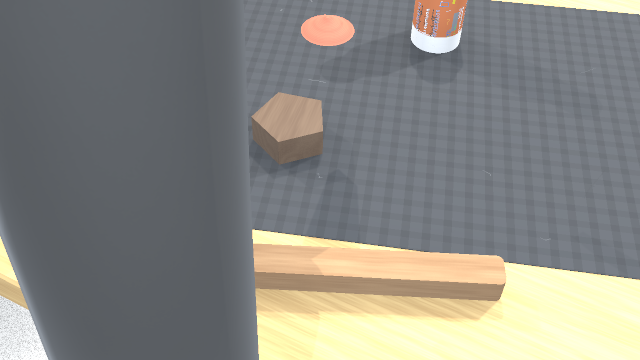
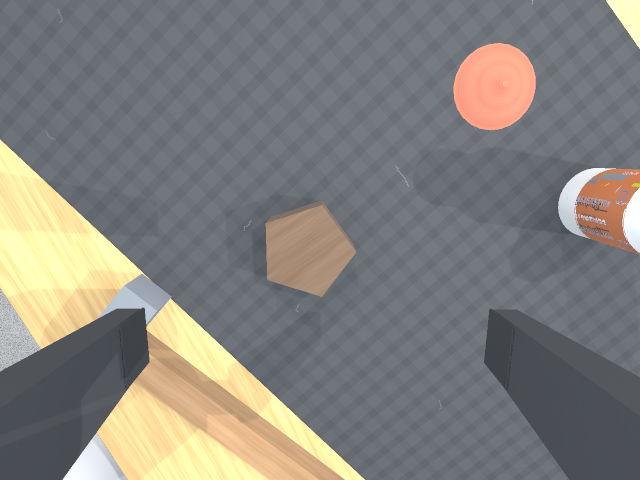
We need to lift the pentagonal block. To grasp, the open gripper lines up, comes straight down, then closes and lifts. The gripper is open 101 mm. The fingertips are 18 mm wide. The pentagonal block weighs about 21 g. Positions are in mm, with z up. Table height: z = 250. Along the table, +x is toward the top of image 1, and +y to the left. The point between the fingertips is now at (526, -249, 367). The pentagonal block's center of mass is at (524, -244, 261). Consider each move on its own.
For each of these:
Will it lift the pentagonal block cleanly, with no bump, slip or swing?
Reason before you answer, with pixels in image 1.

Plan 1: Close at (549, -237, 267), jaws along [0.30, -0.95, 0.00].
Open fingertips: (211, 110) and (350, 83)
Their height above the table: 17 mm
Way in: clear.
The fingers overlap it by 4 mm from their tips.
They only catch its edge, so the first finger pushes it aside.
Answer: No

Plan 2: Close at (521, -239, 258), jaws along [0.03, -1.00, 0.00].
Open fingertips: (209, 133) and (357, 132)
Their height above the table: 8 mm
Way in: clear.
The fingers overlap it by 13 mm from their tips.
Width at the pads: 47 mm
Once gripped, the pads press on it head-on.
Weight: about 21 g
Center of mass: (290, 127), 3 mm horizontally from the middle of where it's gripped
The pads can hold that.
Answer: Yes

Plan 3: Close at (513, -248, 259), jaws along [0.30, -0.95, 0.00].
Open fingertips: (223, 155) and (366, 125)
Their height above the table: 9 mm
Way in: clear.
The fingers overlap it by 12 mm from their tips.
Width at the pads: 42 mm
Once gripped, the pads press on it about 20° from head-on.
Weight: about 21 g
Center of mass: (290, 127), 12 mm horizontally from the middle of where it's gripped
The pads can hold that.
Answer: Yes

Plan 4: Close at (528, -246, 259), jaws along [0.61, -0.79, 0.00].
Open fingertips: (232, 156) and (350, 96)
Their height above the table: 9 mm
Way in: clear.
The fingers overlap it by 12 mm from their tips.
Width at the pads: 47 mm
Once gripped, the pads press on it head-on.
Weight: about 21 g
Center of mass: (290, 127), 3 mm horizontally from the middle of where it's gripped
The pads can hold that.
Answer: Yes

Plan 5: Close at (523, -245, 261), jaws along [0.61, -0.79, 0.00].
Open fingertips: (230, 159) and (349, 98)
Their height above the table: 11 mm
Way in: clear.
The fingers overlap it by 10 mm from their tips.
Width at the pads: 47 mm
Once gripped, the pads press on it head-on.
Weight: about 21 g
Center of mass: (290, 127), 3 mm horizontally from the middle of where it's gripped
The pads can hold that.
Answer: Yes

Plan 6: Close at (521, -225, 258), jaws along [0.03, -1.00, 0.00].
Open fingertips: (189, 133) and (336, 132)
Their height above the table: 8 mm
Way in: clear.
The fingers overlap it by 13 mm from their tips.
Width at the pads: 47 mm
Once gripped, the pads press on it head-on.
Weight: about 21 g
Center of mass: (290, 127), 3 mm horizontally from the middle of where it's gripped
The pads can hold that.
Answer: Yes
